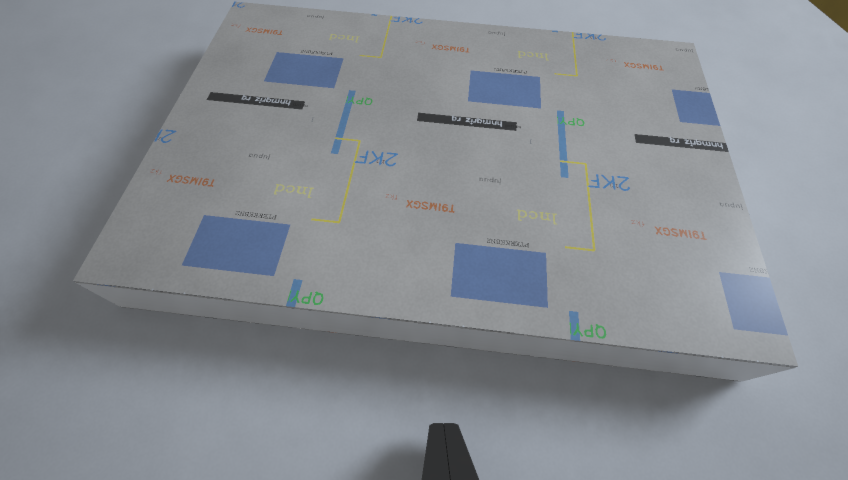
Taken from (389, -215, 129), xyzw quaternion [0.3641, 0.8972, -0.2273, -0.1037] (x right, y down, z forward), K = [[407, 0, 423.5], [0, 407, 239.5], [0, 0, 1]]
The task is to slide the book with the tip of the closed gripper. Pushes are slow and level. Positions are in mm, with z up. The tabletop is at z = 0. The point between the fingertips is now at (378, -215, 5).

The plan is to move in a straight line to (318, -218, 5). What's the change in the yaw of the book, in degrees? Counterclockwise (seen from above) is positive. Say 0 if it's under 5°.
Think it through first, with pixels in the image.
The push goes from (443, 434) to (563, 286).
In the image, it goes mostly up.
The center of mass is at (443, 158). Projected to the push's height, it's at (442, 168).
The push's line passes right of the center of mass.
Pushing up, right of the center of mass, turns it counterclockwise.
Answer: 14
